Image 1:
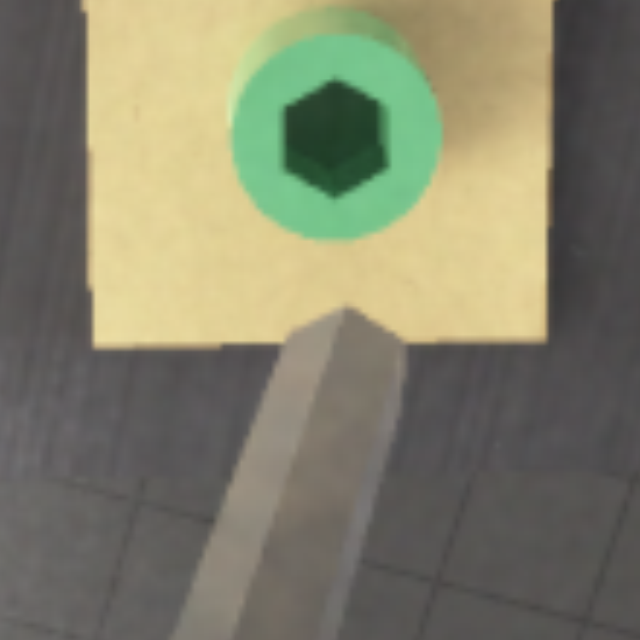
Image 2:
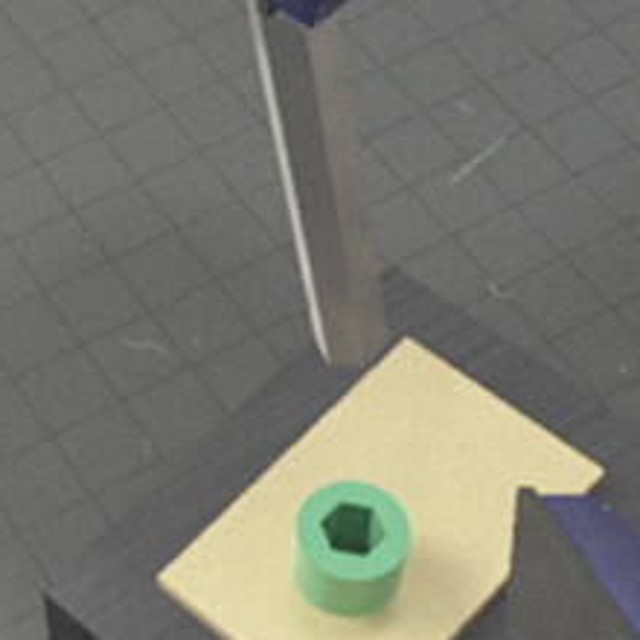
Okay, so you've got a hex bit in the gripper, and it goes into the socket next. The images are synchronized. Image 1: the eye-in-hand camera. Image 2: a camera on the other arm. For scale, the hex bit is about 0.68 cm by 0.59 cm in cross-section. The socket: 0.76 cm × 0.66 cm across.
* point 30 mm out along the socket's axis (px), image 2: [378, 377]
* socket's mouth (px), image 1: [335, 138]
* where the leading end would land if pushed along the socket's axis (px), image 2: [323, 541]
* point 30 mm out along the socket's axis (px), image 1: [364, 259]
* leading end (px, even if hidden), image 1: [346, 363]
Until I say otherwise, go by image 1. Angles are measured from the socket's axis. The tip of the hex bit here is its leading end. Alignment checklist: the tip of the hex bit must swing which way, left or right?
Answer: left
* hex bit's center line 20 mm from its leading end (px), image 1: [293, 523]
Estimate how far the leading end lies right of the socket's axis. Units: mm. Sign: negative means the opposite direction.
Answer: -1.3
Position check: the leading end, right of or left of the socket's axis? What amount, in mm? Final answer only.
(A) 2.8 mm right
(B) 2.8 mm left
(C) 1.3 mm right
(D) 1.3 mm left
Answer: D
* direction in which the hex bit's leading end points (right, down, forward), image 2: [0.24, 0.58, 0.77]
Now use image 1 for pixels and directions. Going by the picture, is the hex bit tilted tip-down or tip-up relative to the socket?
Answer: tip-up
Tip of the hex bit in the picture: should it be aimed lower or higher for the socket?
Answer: lower
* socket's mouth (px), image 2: [352, 528]
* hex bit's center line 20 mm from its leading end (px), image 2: [326, 200]
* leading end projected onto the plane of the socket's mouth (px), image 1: [313, 193]
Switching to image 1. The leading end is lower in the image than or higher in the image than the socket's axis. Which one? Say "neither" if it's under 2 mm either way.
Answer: lower
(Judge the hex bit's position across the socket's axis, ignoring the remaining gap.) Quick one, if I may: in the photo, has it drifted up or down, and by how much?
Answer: Down, 3.5 mm
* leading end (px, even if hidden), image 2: [352, 343]
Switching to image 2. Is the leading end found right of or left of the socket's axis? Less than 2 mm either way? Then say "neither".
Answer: left
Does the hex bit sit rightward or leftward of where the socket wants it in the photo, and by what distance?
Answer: Leftward, 3.0 mm
